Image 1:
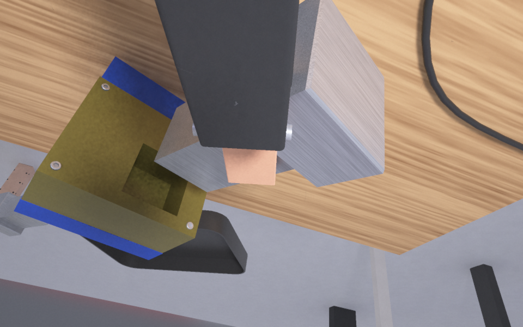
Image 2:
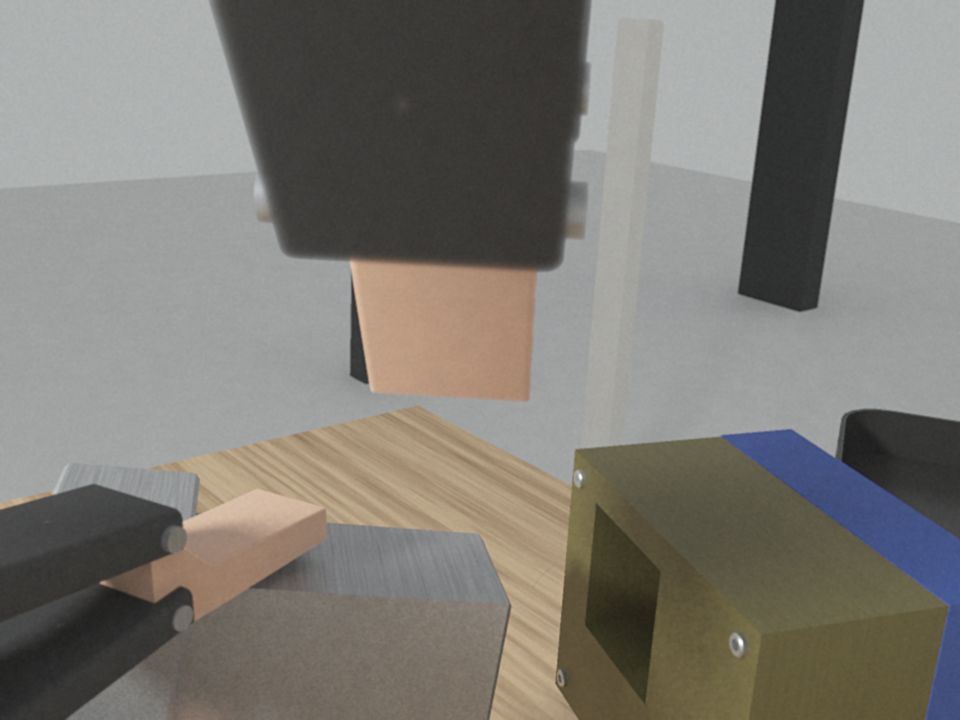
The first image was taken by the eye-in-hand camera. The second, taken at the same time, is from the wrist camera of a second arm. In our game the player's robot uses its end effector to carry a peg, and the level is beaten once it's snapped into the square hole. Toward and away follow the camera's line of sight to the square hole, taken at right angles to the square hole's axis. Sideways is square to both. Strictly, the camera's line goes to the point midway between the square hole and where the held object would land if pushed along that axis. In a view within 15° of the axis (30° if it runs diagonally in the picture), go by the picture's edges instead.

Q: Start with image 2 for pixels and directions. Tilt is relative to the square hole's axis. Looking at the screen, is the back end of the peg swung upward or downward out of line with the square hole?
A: upward

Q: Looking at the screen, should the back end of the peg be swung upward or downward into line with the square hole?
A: downward

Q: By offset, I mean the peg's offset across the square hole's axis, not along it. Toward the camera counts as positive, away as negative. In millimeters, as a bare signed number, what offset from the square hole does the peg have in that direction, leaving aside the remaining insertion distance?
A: -2

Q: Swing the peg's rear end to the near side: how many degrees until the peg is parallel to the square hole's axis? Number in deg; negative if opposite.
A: 2

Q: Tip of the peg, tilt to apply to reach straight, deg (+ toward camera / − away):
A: -2°

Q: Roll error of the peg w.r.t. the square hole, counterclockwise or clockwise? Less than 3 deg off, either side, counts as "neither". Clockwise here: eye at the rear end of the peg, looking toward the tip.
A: neither

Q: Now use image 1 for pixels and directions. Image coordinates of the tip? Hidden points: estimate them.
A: x=190, y=150

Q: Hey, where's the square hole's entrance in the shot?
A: x=159, y=179

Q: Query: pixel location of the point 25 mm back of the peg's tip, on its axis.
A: x=222, y=137

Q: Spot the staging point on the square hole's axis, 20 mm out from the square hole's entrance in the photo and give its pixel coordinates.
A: x=176, y=165

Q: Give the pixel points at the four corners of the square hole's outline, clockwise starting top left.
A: x=143, y=143, x=191, y=169, x=177, y=216, x=121, y=191

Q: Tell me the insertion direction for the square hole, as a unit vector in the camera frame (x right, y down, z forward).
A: [-0.66, 0.39, 0.64]

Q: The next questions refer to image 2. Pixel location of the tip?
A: x=484, y=633

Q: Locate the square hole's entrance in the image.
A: x=619, y=600

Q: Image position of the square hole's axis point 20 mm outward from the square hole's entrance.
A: x=538, y=611

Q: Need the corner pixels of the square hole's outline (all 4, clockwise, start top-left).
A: x=596, y=502, x=660, y=571, x=645, y=705, x=584, y=624

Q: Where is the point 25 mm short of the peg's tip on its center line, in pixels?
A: x=372, y=627

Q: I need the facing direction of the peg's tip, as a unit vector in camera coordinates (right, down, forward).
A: [0.97, 0.11, 0.23]

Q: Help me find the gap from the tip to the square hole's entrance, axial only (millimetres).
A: 33 mm

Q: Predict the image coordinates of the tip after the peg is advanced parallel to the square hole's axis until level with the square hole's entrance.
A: x=617, y=614

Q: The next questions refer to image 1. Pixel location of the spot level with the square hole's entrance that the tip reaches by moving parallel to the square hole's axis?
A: x=162, y=173
